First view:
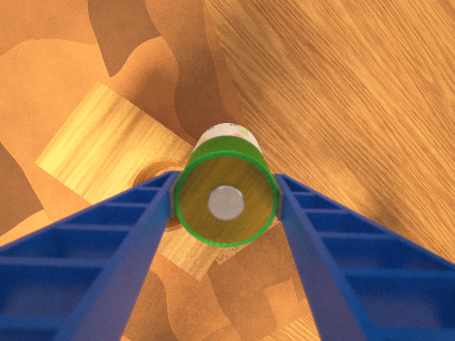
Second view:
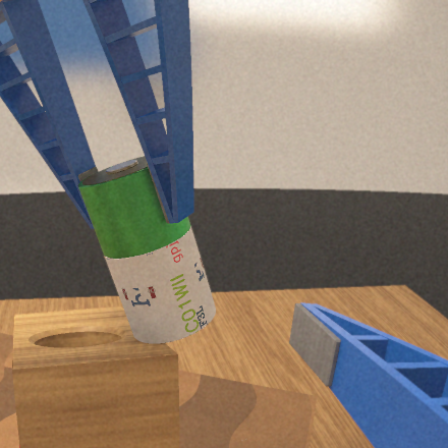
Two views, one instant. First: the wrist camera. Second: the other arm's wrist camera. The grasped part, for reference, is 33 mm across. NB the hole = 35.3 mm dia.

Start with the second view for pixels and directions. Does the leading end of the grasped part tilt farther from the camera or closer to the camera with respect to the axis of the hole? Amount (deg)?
farther, 14°
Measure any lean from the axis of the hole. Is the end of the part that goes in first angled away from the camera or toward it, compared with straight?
away
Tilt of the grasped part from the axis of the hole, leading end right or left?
right
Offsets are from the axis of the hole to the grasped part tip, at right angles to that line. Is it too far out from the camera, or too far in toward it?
Too far in toward the camera, 8.8 mm.
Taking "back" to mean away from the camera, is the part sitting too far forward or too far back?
too far forward
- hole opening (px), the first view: (163, 194)
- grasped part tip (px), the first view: (227, 155)
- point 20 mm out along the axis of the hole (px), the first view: (155, 195)
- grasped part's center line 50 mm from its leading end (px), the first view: (226, 189)
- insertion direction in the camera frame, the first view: [-0.03, 0.07, 1.00]
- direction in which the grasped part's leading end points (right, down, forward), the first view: [0.01, -0.29, 0.96]
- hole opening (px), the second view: (77, 336)
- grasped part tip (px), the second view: (174, 321)
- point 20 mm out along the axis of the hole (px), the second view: (74, 286)
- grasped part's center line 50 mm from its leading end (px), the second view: (132, 198)
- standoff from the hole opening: 5.8 mm
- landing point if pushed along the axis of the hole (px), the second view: (174, 335)
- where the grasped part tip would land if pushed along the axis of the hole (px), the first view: (227, 156)
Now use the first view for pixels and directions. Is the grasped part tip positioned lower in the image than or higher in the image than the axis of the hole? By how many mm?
higher, 20.1 mm
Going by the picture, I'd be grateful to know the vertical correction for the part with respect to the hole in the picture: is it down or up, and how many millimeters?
Down, 20.1 mm
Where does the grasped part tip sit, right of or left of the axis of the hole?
right
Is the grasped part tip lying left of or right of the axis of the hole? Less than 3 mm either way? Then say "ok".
right
